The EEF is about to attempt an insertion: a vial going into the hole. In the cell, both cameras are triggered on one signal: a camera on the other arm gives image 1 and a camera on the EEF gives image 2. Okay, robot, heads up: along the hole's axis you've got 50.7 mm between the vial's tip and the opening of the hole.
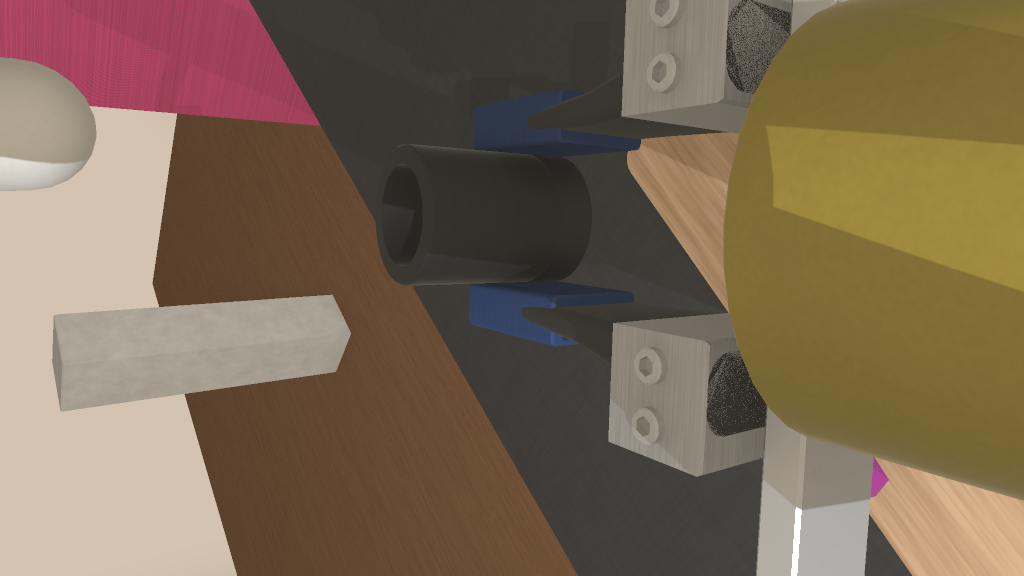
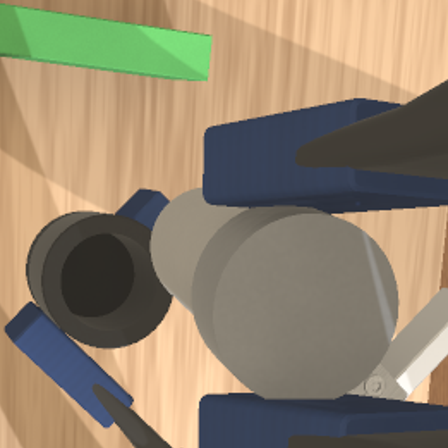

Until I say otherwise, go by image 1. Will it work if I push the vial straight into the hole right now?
No. Swing the vial's rear end 4° toward the top of the picture and 4° to the far side, pivoting on its tip. Move the vial 12.3 mm toward the bottom of the picture and 3.0 mm to the near side. Then slide it straight in.
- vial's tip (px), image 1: (94, 126)
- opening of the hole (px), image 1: (400, 215)
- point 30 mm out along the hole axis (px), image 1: (237, 210)
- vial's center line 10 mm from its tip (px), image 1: (16, 125)
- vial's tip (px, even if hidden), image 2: (198, 239)
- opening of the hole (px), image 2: (109, 282)
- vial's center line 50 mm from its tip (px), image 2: (280, 294)
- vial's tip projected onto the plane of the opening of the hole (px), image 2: (143, 230)
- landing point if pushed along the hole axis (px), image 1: (396, 151)
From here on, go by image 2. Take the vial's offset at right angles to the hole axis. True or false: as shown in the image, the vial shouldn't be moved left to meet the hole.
False
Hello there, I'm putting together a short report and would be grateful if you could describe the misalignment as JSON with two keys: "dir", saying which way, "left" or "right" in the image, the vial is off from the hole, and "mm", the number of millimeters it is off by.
{"dir": "right", "mm": 7.3}
